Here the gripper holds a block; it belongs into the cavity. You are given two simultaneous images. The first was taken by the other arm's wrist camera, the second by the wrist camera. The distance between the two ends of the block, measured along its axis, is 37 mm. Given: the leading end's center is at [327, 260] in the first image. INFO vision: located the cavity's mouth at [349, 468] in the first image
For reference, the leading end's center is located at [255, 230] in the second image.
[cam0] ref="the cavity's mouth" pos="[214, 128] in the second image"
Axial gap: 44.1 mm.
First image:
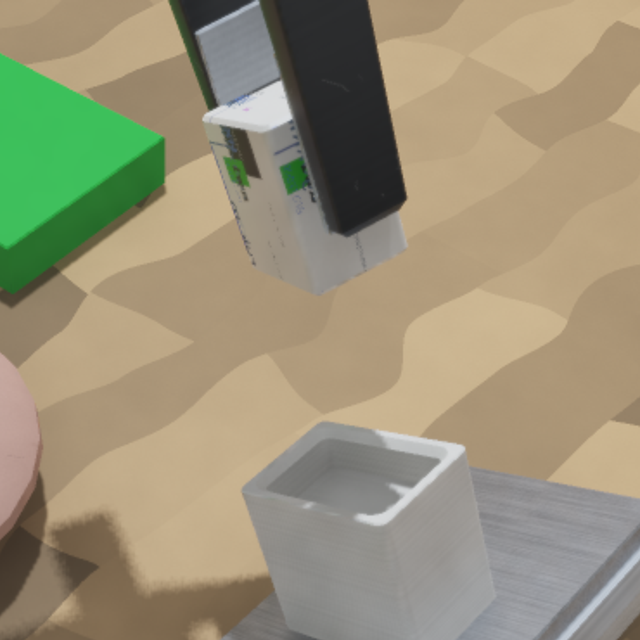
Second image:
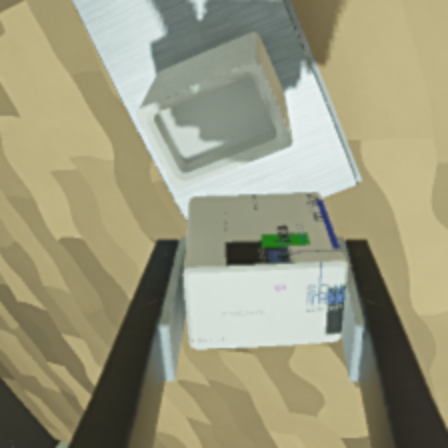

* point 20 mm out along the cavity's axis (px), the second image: [211, 152]
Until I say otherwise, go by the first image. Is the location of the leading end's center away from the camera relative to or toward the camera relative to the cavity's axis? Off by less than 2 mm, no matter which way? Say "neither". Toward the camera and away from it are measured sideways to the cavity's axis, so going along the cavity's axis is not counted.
away
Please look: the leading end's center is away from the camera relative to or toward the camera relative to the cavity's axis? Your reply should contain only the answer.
away
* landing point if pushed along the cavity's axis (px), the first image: [370, 425]
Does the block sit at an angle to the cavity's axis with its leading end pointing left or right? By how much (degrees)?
3° right
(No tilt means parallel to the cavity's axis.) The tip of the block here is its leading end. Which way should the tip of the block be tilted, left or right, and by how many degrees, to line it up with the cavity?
Left, 3 degrees
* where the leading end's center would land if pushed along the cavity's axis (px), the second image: [254, 163]
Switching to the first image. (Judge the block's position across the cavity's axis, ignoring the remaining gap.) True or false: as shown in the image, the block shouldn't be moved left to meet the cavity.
False
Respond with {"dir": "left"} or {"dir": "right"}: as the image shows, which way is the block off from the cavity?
{"dir": "right"}
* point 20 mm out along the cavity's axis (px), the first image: [329, 395]
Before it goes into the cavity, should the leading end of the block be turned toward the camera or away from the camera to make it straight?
away
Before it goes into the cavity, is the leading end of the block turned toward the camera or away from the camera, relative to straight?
toward
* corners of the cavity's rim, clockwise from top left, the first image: [260, 483], [323, 430], [443, 452], [378, 511]
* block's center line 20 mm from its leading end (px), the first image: [301, 175]
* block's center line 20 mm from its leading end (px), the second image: [261, 269]
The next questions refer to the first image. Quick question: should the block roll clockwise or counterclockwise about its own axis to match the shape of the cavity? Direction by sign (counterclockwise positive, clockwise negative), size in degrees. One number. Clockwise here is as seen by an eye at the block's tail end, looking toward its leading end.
+23
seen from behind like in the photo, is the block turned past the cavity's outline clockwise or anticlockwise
clockwise
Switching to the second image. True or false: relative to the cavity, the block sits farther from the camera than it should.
True
